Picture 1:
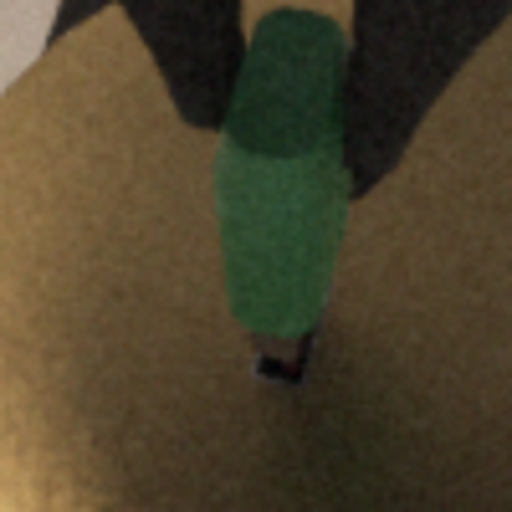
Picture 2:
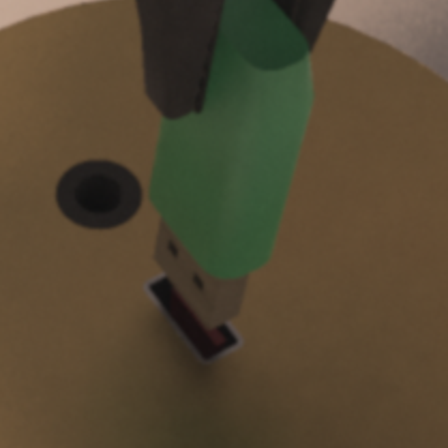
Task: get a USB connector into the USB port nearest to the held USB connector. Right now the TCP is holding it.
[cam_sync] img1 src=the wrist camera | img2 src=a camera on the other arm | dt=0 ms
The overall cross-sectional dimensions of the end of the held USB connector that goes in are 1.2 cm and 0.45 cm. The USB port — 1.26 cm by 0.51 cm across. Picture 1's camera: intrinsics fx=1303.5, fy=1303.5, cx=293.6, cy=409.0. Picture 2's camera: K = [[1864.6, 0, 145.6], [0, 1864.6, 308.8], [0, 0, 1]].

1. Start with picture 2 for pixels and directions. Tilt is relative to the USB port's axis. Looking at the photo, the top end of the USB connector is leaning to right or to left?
right
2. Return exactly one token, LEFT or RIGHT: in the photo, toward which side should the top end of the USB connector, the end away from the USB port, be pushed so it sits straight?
LEFT
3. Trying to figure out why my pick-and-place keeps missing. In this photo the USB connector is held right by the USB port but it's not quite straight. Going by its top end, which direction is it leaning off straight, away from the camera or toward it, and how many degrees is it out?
Away from the camera, 3°
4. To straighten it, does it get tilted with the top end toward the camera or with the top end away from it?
Top toward
